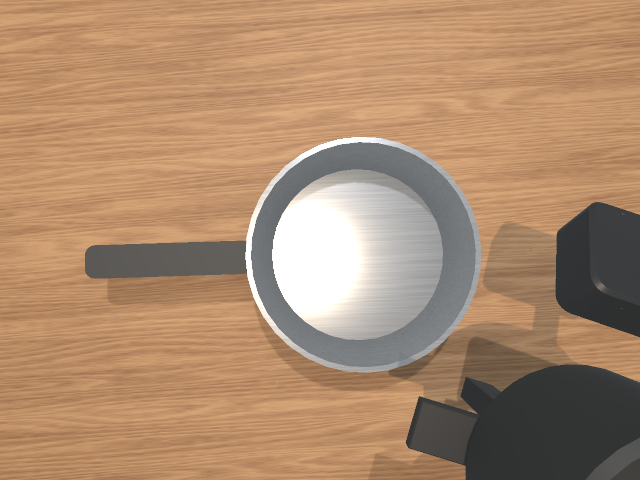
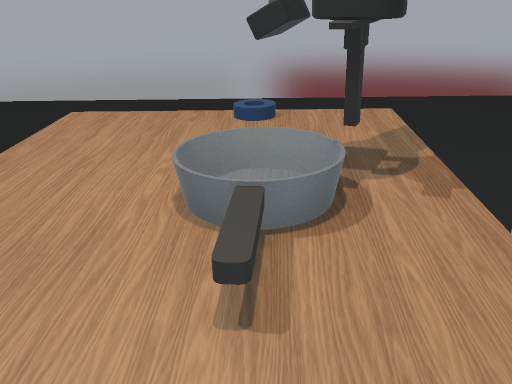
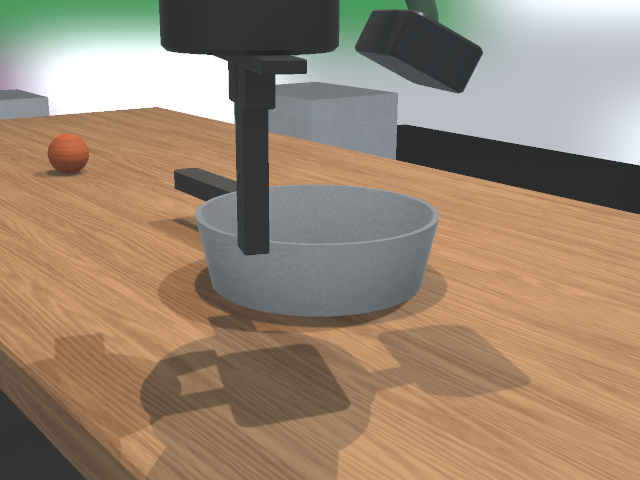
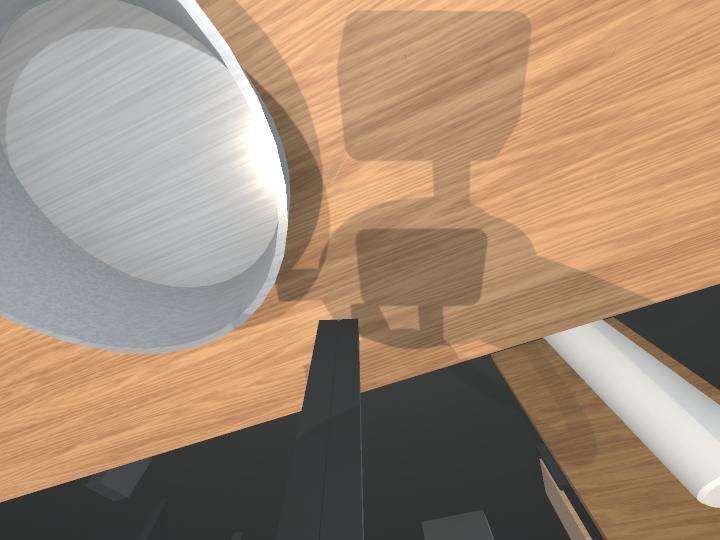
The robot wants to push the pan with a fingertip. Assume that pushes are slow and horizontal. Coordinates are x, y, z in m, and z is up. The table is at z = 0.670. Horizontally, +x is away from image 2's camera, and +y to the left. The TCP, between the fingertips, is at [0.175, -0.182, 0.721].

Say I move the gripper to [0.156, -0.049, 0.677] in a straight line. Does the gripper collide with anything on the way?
Yes
